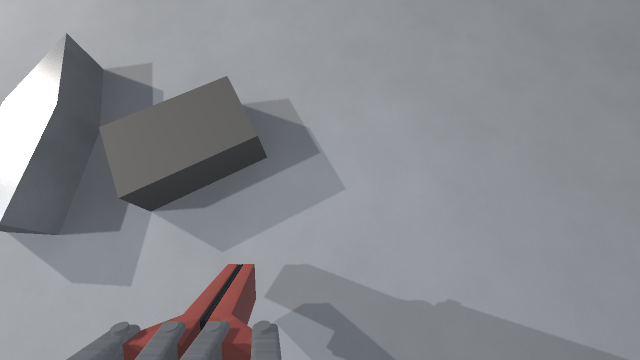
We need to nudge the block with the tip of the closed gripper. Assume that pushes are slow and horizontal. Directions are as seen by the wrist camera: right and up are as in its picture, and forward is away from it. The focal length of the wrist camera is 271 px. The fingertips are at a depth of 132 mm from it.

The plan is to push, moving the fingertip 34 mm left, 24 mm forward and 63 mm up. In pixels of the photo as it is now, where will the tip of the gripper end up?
[195, 157]

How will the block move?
It slides along with almost no turn.
